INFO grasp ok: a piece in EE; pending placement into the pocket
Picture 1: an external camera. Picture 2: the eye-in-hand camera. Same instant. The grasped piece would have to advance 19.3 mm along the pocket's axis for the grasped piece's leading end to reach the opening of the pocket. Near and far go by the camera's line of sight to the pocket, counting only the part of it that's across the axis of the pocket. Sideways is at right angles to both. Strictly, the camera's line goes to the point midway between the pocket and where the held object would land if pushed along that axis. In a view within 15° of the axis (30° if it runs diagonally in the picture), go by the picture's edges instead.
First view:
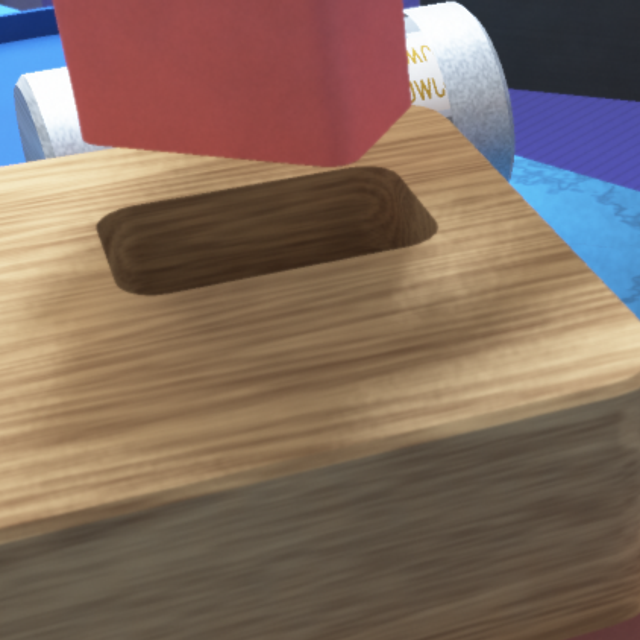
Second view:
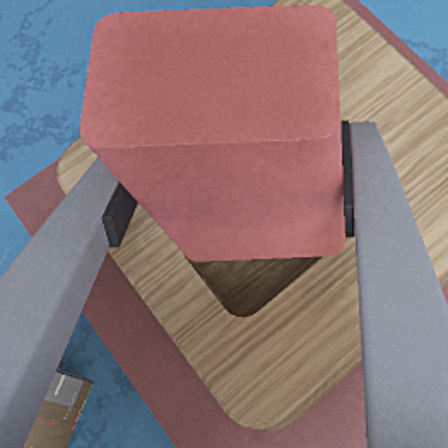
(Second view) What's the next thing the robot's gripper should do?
Turn the piece 39° counterclockwise, as seen from its rear end. Then guide it straight in.
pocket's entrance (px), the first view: [266, 225]
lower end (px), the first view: [249, 120]
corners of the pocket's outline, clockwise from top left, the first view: [90, 213], [387, 160], [450, 238], [122, 302]
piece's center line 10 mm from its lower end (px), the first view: [241, 61]
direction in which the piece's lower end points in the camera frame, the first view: [0.03, 0.84, 0.54]
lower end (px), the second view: [264, 210]
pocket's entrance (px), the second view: [271, 230]
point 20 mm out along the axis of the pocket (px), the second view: [264, 211]
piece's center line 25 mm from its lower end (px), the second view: [253, 181]
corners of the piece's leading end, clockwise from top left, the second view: [188, 168], [341, 162], [345, 255], [182, 262]
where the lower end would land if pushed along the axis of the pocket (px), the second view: [272, 228]
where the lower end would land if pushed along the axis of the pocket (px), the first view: [264, 226]
